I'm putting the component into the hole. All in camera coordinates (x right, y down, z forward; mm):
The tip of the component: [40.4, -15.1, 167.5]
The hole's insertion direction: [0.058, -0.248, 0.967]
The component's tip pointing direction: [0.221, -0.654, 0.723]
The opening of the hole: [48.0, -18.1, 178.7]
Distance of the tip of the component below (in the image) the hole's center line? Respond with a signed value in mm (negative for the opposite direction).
+0.1
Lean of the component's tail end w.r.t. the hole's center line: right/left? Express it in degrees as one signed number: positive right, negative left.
-10
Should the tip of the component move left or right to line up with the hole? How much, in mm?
Right, 6.9 mm
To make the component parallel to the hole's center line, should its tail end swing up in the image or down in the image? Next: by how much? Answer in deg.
Up, 27 deg
